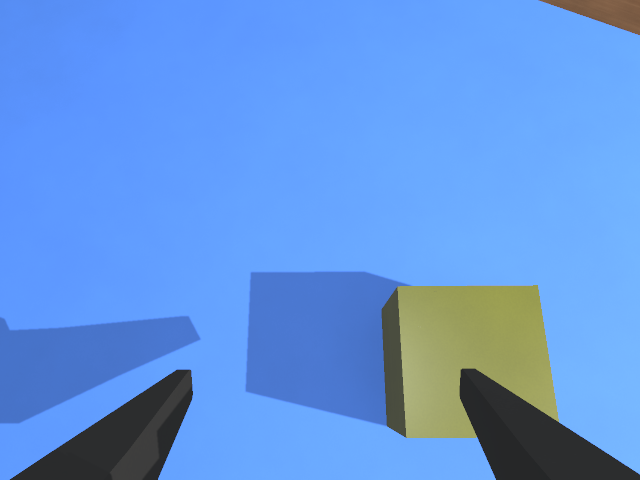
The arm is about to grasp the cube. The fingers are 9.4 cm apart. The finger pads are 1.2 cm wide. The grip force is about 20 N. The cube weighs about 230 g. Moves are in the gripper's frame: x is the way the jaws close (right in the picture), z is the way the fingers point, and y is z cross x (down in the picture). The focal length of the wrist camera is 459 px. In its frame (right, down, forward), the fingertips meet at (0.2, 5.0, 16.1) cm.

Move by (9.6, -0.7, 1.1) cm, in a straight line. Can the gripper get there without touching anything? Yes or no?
Yes
